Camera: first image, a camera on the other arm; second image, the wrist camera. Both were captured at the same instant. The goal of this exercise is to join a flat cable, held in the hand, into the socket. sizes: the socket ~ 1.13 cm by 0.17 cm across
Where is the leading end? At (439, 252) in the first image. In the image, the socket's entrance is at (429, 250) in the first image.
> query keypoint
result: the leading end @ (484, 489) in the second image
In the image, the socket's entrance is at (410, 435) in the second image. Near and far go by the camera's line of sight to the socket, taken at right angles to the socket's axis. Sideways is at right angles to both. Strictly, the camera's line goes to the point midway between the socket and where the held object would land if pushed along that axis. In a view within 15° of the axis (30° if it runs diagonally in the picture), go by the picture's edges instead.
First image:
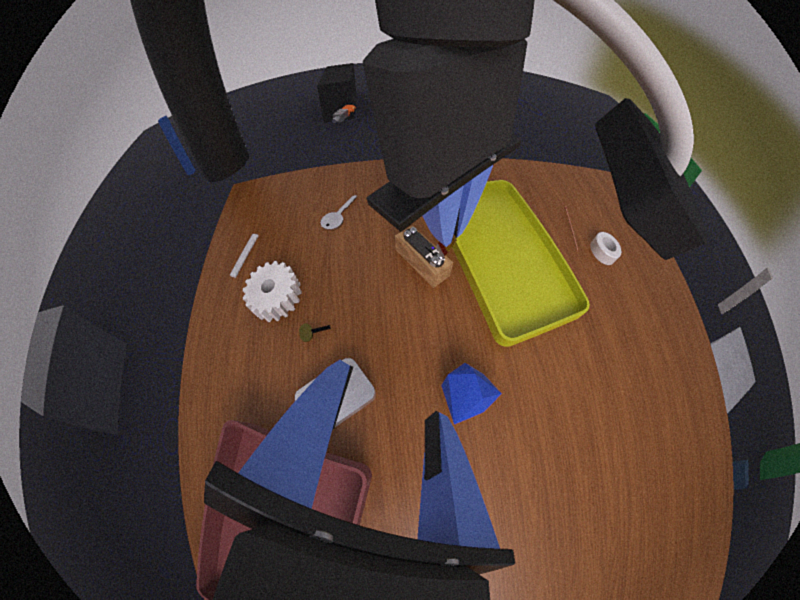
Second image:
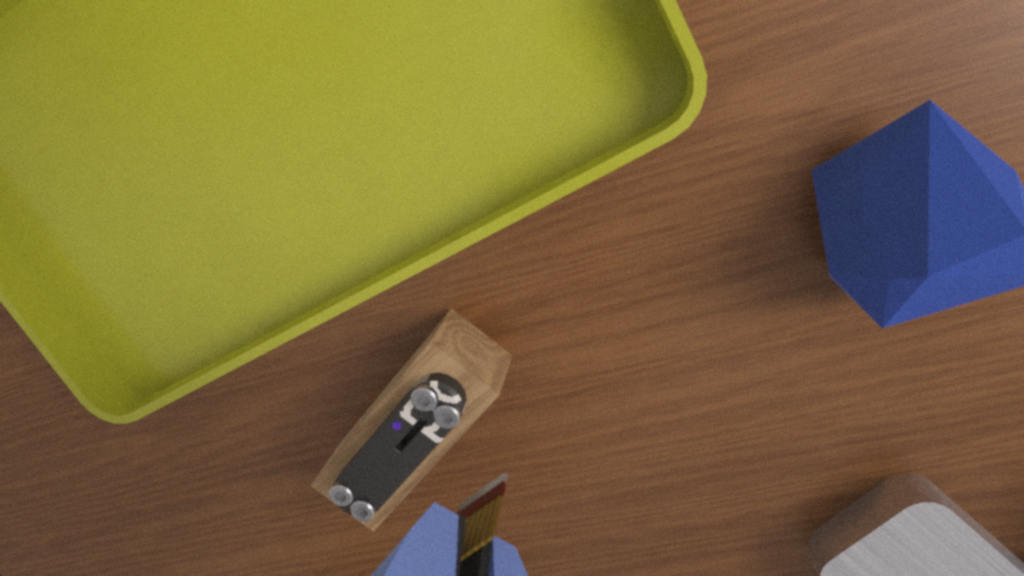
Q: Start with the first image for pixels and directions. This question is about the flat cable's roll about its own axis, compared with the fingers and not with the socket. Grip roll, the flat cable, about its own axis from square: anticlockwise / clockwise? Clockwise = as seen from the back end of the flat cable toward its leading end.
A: Clockwise
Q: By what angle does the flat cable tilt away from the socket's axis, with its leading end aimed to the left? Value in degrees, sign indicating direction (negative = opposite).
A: +14
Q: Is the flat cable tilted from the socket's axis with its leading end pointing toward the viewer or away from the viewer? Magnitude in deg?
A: 5 degrees away
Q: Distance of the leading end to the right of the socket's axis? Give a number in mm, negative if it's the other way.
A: +8.0
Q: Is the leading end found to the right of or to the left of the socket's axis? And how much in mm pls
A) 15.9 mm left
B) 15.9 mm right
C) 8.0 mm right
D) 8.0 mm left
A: C
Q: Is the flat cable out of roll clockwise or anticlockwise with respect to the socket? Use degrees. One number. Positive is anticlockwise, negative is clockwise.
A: -14
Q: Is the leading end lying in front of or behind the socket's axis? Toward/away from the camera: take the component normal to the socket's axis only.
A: In front
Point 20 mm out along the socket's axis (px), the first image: (431, 234)
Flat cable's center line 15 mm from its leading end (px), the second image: (473, 525)
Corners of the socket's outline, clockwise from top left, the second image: (421, 417), (427, 422), (400, 452), (394, 448)
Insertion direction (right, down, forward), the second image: [0.15, -0.33, 0.93]
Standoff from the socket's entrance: 29.8 mm
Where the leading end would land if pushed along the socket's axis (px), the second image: (508, 408)
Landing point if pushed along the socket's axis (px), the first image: (435, 274)
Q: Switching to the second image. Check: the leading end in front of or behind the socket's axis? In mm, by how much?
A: 16.9 mm in front
